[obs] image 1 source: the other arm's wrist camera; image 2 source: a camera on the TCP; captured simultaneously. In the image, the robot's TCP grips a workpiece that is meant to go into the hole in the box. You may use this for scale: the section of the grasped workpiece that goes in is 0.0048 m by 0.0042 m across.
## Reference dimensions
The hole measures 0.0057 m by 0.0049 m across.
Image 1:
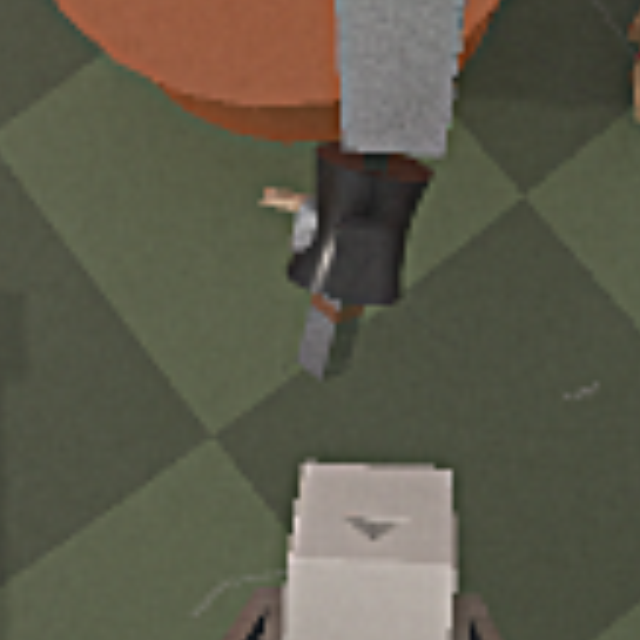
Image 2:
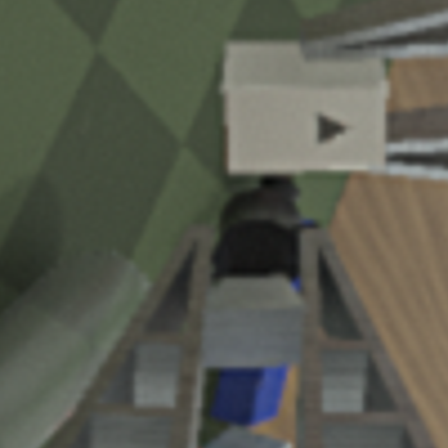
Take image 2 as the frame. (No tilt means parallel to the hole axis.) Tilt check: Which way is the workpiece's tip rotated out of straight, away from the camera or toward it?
The tip is rotated 10° away from the camera.
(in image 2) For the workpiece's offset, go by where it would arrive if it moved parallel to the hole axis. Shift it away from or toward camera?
Toward
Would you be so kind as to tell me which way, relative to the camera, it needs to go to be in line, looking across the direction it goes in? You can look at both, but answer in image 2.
Toward the camera
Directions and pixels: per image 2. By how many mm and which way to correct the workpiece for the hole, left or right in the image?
9 mm right
